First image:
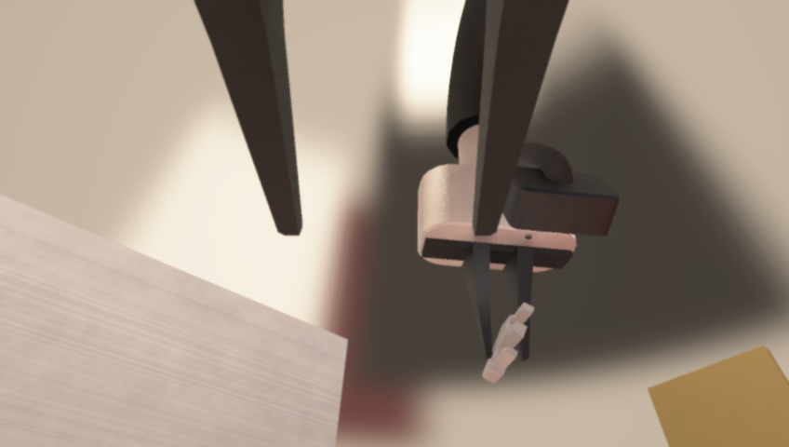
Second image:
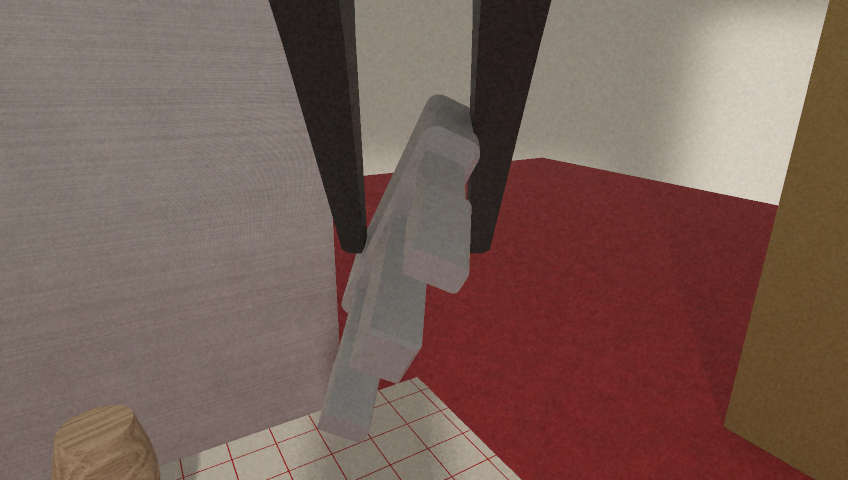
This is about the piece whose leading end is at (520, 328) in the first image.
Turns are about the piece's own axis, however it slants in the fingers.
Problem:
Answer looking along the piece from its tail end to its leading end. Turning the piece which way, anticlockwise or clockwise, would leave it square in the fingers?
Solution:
clockwise
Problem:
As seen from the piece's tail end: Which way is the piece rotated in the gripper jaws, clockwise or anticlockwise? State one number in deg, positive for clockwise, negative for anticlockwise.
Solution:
-25
